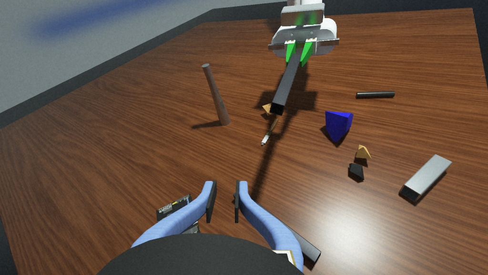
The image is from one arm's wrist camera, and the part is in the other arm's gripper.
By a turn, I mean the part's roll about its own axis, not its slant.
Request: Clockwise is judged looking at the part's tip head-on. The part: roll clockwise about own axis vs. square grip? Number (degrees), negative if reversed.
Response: 16.8
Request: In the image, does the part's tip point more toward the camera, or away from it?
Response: Toward
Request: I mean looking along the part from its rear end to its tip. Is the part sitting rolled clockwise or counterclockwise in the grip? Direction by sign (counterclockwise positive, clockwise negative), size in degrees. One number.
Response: 16.8
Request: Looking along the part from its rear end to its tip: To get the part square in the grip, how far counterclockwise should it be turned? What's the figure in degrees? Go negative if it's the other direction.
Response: -16.8
